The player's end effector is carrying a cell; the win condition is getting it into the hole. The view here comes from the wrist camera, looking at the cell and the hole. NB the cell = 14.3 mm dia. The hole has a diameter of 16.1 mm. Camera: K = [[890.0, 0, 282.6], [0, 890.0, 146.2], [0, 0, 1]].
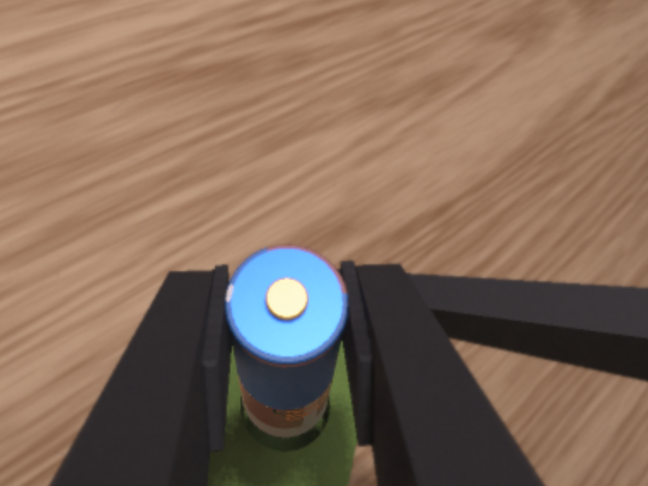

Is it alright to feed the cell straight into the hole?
Yes. It's lined up and straight, so push it straight in.
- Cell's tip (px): [285, 392]
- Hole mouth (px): [285, 404]
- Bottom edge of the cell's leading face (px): [285, 437]
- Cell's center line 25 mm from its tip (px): [285, 355]
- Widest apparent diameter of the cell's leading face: 88 px
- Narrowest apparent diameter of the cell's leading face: 86 px
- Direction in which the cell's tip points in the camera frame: [0.00, 0.46, 0.89]
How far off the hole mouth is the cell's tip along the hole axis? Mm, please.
Hard to tell when looking along the axis: roughly 8 to 26 mm. A side view would settle it.
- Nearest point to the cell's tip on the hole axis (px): [285, 390]
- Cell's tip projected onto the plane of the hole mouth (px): [285, 406]
